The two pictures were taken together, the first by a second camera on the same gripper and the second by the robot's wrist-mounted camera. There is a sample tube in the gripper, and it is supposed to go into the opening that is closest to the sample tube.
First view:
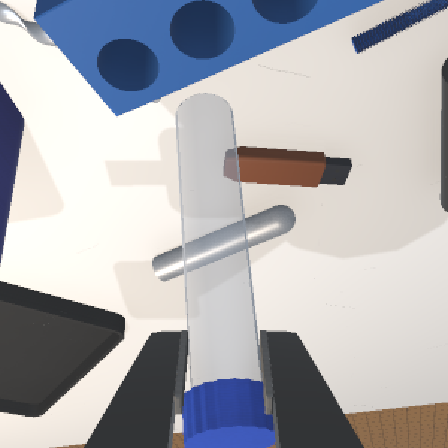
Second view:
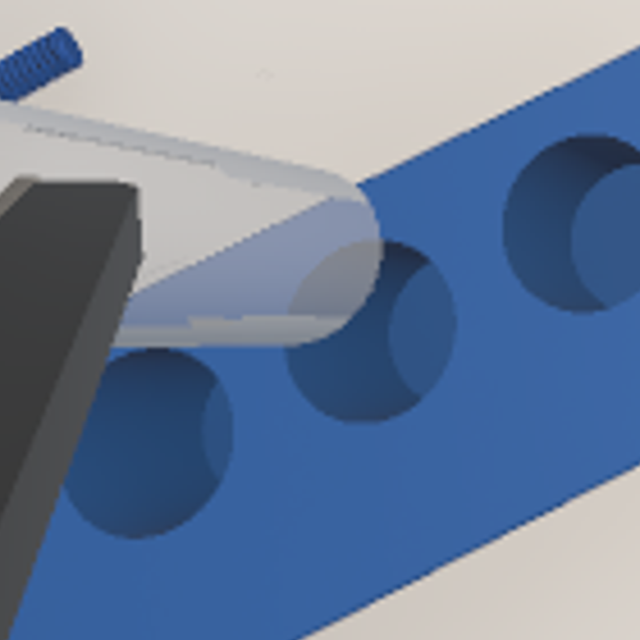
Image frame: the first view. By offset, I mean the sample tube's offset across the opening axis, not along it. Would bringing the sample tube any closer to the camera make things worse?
No
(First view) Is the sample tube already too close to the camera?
No
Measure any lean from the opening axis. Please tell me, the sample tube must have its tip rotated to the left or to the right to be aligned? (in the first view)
To the right.
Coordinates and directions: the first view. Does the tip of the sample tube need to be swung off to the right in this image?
Yes.
